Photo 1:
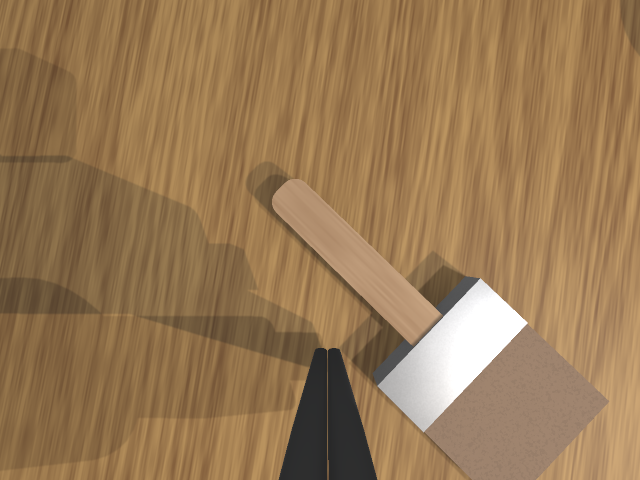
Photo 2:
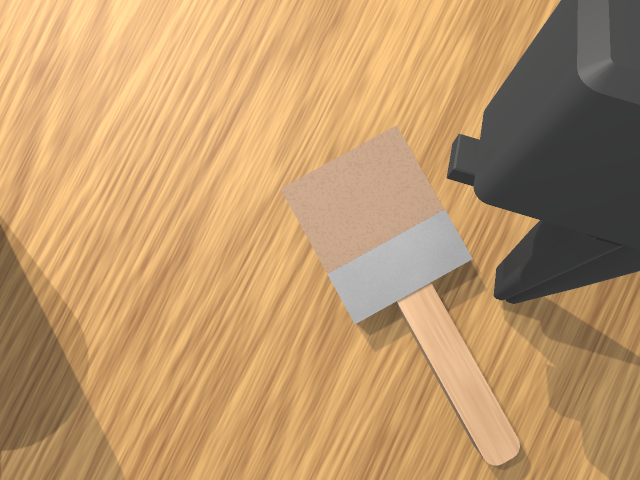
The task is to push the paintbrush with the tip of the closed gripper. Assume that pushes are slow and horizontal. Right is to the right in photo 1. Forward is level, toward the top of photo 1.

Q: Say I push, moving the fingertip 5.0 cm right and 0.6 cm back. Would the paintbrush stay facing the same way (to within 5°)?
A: No
